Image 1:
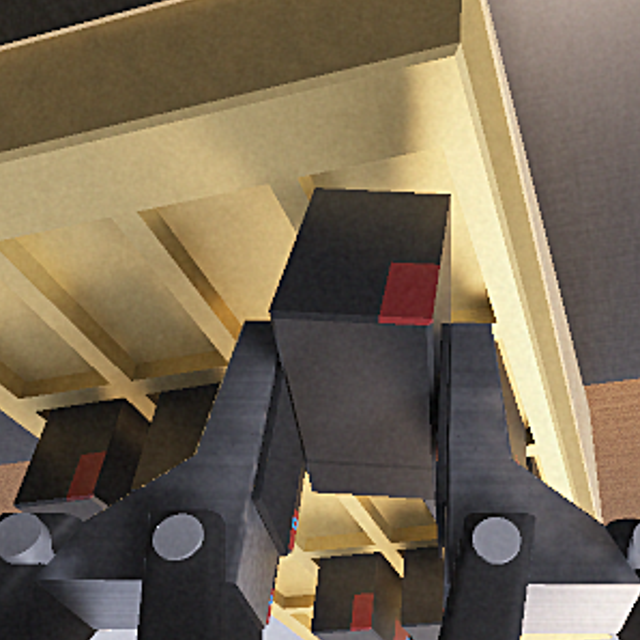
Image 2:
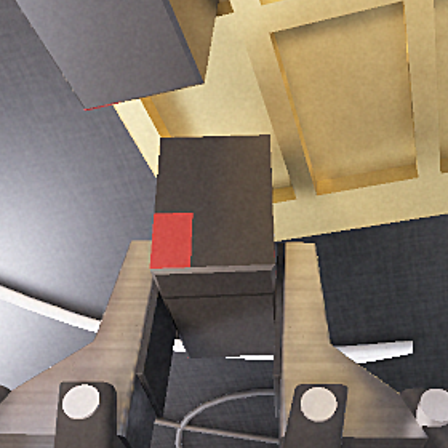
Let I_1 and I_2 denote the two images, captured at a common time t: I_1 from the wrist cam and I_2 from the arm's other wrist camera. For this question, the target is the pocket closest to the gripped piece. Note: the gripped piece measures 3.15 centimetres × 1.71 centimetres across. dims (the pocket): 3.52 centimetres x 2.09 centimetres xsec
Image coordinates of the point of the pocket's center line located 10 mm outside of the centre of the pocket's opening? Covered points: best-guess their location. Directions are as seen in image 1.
(404, 305)
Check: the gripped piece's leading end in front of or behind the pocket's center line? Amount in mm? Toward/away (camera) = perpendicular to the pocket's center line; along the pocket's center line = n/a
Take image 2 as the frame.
behind, 3.6 mm
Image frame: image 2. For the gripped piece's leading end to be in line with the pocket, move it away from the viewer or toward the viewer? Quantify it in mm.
toward, 3.6 mm
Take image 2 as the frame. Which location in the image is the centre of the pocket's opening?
(220, 141)
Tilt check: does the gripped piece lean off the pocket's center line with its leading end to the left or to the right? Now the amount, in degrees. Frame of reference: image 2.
left, 5°
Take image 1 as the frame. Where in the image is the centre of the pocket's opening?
(407, 257)
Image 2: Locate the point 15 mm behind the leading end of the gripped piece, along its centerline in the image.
(225, 267)
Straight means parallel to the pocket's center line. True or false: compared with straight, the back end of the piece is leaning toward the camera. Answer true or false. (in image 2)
false
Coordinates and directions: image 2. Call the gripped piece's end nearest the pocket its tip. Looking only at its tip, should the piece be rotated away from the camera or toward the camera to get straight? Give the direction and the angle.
Away from the camera, 7°
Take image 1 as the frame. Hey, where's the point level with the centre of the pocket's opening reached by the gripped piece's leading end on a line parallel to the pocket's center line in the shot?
(395, 237)
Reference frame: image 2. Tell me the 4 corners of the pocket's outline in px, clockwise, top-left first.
(123, 68), (243, 39), (296, 199), (203, 215)
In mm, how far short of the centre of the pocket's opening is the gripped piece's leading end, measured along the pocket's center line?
10.6 mm
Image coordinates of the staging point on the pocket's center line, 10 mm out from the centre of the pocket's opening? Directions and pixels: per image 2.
(215, 178)
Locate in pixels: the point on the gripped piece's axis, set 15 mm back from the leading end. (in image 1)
(375, 361)
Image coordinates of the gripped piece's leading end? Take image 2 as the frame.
(225, 197)
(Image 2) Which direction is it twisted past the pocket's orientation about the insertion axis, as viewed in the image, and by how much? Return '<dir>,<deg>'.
clockwise,14
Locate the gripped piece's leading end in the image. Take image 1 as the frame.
(391, 288)
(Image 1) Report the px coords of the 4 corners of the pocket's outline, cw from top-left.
(296, 177), (442, 146), (497, 322), (381, 341)
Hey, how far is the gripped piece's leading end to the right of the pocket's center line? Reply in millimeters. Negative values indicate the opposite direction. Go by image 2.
2.3
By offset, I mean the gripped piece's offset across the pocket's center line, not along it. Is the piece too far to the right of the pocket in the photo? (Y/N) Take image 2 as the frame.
Y
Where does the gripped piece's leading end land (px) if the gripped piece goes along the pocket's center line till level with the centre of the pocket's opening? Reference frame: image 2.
(230, 158)
